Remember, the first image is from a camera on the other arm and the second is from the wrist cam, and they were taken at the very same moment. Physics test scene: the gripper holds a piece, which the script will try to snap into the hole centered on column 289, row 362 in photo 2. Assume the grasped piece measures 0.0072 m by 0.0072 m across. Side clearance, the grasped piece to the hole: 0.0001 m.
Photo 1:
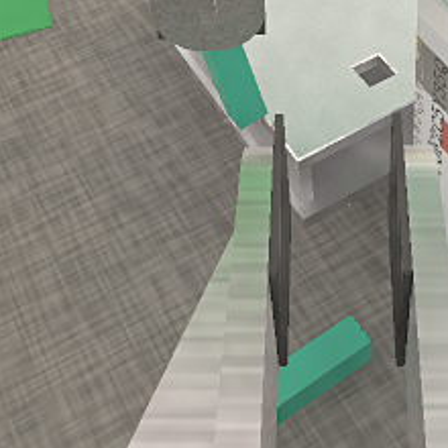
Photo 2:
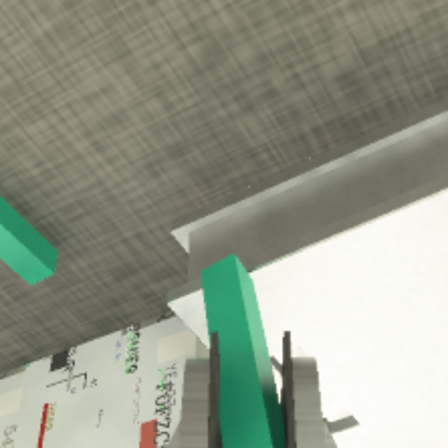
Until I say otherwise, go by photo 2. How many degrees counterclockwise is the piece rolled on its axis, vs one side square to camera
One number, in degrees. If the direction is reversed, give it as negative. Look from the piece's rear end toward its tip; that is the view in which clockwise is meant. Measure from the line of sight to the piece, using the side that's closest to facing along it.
21.3

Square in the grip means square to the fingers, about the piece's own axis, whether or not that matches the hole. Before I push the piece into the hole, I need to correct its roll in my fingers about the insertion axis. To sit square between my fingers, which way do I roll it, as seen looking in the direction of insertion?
Clockwise

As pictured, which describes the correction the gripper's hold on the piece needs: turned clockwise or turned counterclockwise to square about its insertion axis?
It needs to be turned clockwise.

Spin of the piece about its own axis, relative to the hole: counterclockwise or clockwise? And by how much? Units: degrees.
0.5° clockwise

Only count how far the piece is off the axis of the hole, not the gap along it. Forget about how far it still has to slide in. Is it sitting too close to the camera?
Yes

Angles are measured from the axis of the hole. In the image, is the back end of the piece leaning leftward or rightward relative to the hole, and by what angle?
Rightward, 5.6°

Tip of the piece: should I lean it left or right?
Right.

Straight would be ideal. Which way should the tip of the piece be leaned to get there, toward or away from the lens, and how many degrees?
Toward the lens, 10.6°

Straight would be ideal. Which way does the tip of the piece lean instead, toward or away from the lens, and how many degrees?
Away from the lens, 10.6°

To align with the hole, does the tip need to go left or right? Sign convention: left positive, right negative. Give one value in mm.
-11.5

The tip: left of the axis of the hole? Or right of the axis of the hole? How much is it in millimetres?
11.5 mm left
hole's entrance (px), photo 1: (374,69)
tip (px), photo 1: (247,114)
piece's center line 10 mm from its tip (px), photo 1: (234,82)
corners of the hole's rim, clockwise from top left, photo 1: (352,66), (378,54), (396,72), (370,86)
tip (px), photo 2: (226,274)
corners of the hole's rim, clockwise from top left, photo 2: (266,359), (297,347), (312,366), (282,377)
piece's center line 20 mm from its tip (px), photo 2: (238,342)
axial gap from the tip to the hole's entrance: 2.4 mm
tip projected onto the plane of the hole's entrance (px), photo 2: (226,265)
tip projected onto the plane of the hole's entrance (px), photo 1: (248,121)

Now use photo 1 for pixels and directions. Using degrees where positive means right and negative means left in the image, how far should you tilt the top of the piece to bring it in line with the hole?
10.8°

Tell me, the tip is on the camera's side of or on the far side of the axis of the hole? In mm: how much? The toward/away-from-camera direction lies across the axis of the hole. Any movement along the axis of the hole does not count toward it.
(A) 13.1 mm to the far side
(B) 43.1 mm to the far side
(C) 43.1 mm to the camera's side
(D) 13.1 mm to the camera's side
D

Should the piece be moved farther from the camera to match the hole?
Yes
